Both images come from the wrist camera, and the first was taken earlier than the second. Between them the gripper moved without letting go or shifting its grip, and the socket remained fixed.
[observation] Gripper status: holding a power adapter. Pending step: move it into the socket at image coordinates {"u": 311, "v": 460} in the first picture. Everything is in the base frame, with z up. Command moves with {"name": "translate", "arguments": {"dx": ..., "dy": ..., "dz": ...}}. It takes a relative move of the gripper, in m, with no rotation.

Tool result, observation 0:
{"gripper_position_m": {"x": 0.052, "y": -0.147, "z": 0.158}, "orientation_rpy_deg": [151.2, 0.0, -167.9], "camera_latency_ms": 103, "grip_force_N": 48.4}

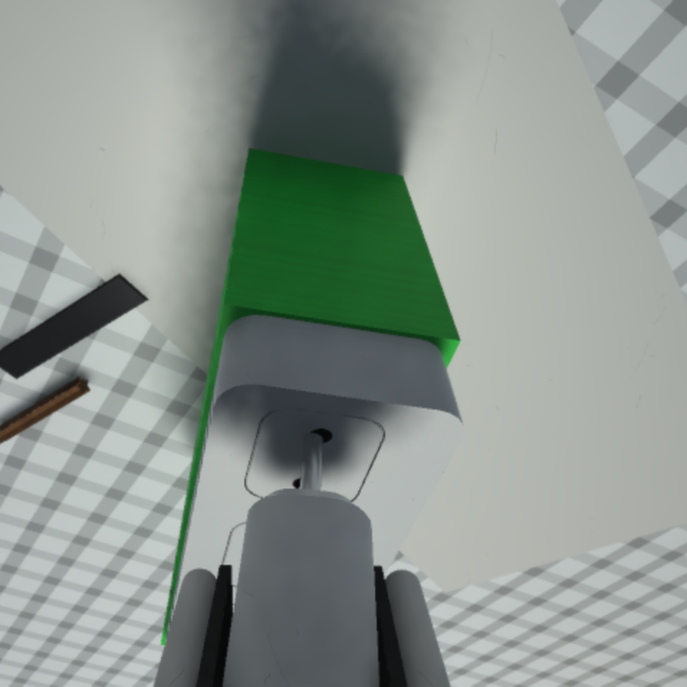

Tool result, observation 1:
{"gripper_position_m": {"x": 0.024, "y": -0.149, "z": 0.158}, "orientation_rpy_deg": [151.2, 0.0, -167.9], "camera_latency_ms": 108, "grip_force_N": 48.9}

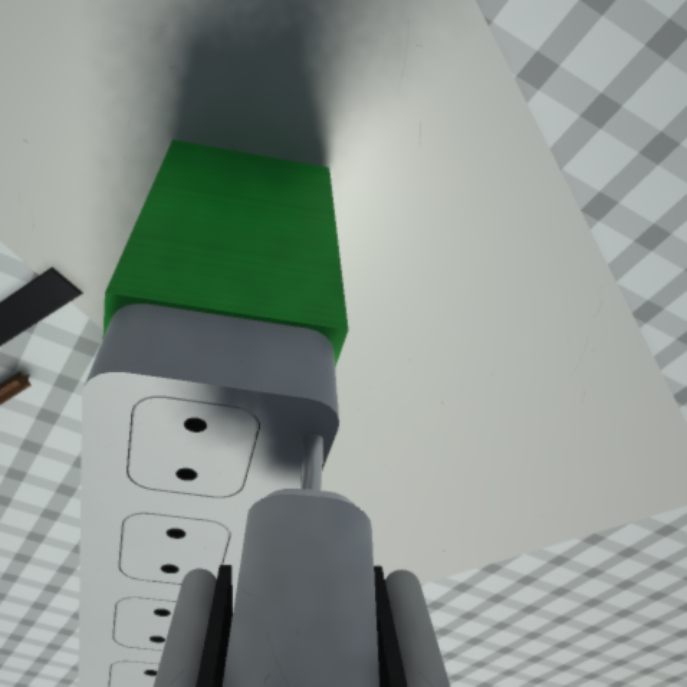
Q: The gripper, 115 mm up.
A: {"name": "translate", "arguments": {"dx": 0.000, "dy": 0.000, "dz": 0.115}}
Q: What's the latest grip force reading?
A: 48.9 N
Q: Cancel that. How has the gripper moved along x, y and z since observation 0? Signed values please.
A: {"x": -0.028, "y": -0.002, "z": 0.000}
